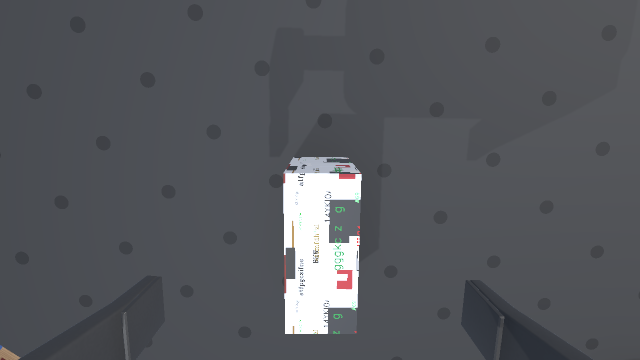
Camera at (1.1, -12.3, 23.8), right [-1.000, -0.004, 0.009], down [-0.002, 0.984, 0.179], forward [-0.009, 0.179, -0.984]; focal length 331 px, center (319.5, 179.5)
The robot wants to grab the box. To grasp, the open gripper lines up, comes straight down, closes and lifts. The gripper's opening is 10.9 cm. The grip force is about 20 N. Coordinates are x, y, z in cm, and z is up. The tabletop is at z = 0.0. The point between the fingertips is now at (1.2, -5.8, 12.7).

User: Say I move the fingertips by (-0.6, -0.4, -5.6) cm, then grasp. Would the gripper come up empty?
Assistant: No

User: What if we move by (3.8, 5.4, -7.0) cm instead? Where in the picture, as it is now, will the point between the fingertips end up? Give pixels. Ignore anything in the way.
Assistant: (251, 319)

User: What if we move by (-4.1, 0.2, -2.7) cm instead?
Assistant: (407, 271)
